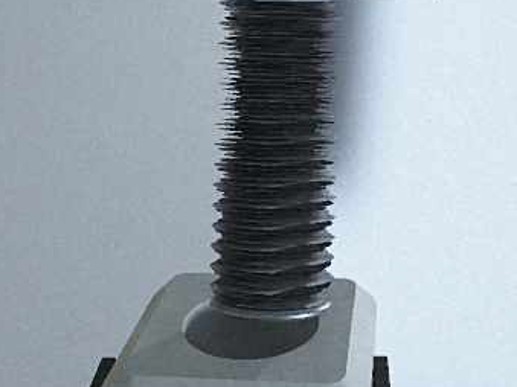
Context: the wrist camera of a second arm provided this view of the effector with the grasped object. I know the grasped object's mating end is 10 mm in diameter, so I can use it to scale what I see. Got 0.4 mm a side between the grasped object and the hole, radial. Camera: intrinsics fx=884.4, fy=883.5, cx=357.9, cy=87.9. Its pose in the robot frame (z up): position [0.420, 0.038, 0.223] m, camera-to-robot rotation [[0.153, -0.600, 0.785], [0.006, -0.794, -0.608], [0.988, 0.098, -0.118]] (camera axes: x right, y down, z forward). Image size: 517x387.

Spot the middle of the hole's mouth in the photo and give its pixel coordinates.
(251, 322)
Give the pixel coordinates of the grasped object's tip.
(270, 307)
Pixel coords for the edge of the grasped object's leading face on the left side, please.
(210, 307)
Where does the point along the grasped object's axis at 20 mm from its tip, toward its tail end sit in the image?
(279, 57)
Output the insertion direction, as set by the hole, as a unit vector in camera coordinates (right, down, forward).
[-0.01, 0.97, 0.26]
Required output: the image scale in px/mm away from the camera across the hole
6.4
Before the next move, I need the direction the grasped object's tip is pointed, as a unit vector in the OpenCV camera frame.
[-0.03, 1.00, -0.01]
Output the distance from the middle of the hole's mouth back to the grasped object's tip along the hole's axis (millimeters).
1.4 mm
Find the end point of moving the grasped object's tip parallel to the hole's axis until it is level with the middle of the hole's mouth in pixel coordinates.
(271, 322)
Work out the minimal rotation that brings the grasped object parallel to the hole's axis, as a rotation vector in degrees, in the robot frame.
[1, 0, 16]
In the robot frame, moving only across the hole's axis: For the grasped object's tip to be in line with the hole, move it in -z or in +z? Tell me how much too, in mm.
-z, 1.6 mm
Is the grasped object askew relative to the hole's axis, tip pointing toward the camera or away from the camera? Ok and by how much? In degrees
toward, 15°
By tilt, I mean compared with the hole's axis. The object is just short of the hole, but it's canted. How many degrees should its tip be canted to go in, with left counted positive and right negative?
-3°
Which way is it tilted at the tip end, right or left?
left
